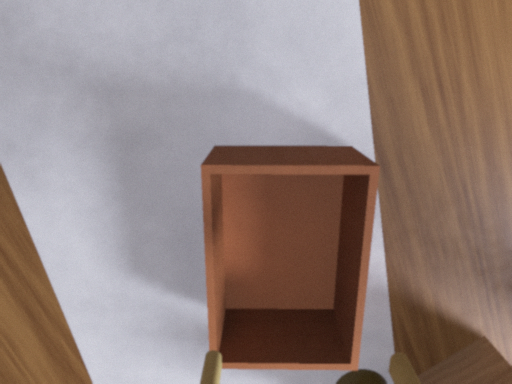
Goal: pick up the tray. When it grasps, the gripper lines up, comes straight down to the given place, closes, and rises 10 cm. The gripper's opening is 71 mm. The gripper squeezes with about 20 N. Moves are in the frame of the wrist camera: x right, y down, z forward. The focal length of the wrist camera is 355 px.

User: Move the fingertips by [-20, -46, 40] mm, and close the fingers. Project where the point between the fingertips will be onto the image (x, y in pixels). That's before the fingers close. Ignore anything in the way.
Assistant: [256, 241]

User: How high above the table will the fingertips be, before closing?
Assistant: 27 mm

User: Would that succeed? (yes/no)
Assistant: yes
